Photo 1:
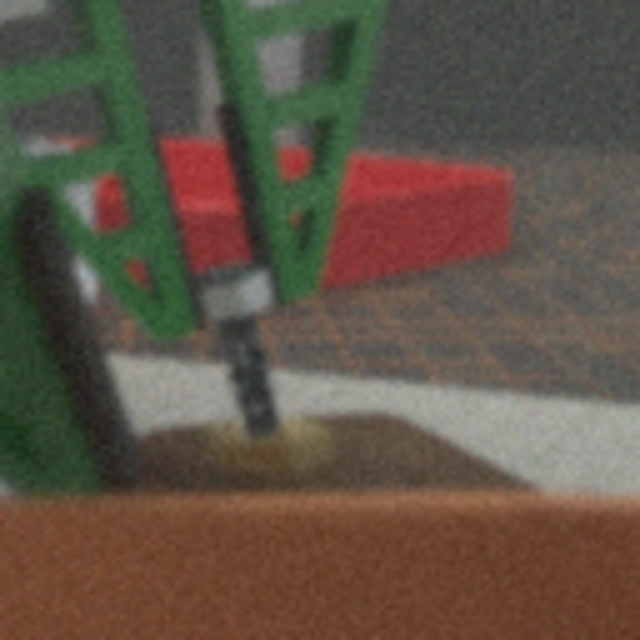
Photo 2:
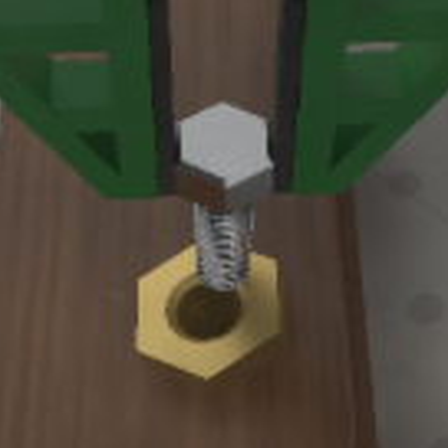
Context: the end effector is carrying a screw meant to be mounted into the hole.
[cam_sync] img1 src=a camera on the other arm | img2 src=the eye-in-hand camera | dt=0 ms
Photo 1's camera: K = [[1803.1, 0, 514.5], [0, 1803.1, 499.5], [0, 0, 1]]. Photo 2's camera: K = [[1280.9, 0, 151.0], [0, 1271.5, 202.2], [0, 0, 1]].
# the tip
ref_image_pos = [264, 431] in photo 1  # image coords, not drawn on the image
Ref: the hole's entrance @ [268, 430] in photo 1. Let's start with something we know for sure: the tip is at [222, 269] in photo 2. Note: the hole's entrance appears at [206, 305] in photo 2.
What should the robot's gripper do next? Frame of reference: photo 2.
Swing the screw's tail end 13 degrees to the left and 5 degrees away from the viewer, pivoting on its tip. Shift the screw 3.3 mm to the left and 2.9 mm toward the viewer. Then guide it straight in.
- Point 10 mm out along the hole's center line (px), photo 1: [268, 360]
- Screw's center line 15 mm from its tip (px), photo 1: [239, 329]
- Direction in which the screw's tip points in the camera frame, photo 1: [0.17, 0.91, 0.38]
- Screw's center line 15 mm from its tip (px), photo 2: [223, 189]
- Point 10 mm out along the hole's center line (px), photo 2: [182, 257]
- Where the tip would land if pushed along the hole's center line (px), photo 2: [224, 273]
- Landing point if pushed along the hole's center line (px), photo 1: [264, 437]

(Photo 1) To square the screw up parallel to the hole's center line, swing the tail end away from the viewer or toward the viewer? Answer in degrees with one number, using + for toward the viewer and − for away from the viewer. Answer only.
-5

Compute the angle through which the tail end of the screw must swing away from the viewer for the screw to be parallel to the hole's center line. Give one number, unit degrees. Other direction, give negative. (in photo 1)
+5
